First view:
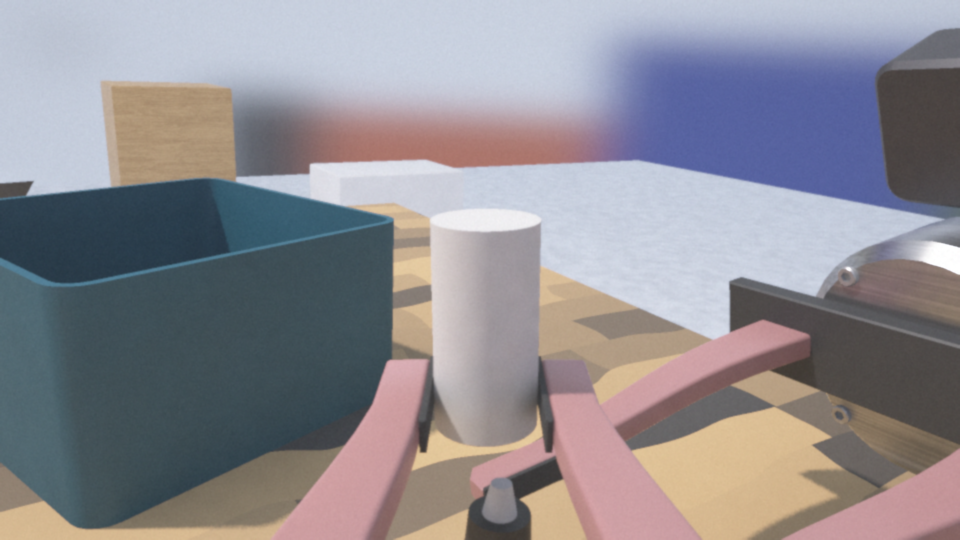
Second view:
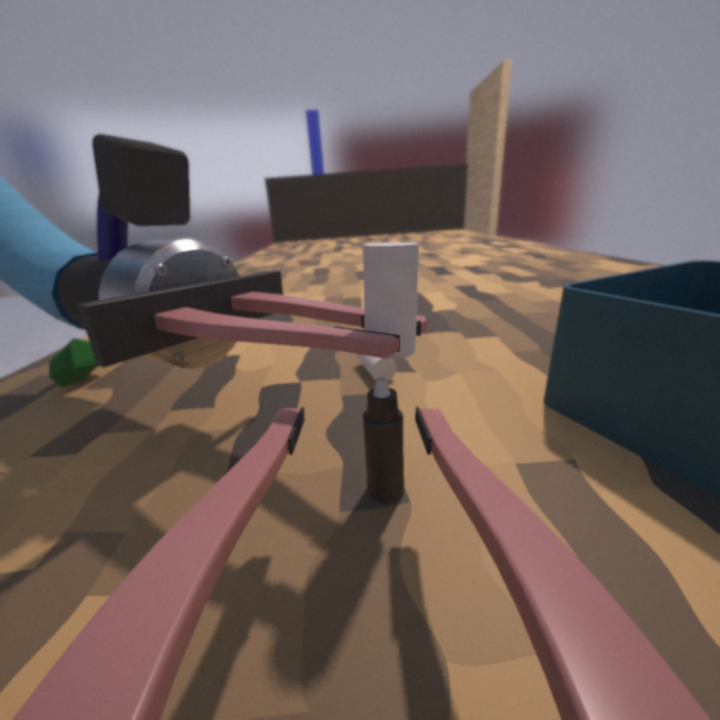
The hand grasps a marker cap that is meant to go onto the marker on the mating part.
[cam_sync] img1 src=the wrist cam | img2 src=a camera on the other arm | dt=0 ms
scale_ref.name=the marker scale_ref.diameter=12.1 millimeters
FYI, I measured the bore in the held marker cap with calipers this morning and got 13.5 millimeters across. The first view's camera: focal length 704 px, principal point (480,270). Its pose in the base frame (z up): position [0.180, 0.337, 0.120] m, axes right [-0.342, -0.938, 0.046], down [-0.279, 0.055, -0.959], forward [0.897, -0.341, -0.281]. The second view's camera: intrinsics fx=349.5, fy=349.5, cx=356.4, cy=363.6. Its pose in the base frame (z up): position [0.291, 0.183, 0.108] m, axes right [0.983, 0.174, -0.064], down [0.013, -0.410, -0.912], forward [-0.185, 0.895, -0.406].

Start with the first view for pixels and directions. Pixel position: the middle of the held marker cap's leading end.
(485,421)
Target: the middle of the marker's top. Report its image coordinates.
(501,483)
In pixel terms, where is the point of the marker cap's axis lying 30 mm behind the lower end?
(485,250)
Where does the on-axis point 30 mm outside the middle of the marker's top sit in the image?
(511,318)
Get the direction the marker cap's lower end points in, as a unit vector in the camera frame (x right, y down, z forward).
[0.00, 0.96, 0.27]
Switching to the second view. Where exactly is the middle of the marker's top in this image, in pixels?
(381,379)
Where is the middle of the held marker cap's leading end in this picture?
(390,350)
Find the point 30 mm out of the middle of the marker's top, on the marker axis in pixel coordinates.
(378,295)
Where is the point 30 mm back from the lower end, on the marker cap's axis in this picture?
(390,260)
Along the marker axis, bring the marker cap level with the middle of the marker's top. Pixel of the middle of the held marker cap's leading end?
(390,376)
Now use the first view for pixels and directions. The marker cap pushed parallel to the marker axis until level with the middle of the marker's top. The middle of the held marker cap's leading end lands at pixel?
(483,475)
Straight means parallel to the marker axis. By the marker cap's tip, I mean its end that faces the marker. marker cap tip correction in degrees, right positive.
-3
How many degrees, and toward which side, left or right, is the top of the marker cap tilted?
3 degrees, left
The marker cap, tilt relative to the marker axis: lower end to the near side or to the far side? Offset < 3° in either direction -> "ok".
ok
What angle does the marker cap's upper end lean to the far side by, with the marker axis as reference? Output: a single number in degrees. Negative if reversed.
1
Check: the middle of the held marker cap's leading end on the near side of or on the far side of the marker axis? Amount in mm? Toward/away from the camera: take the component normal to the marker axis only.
far side, 2 mm
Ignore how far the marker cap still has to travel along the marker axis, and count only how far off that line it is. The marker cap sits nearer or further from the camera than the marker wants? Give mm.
Further, 2 mm.
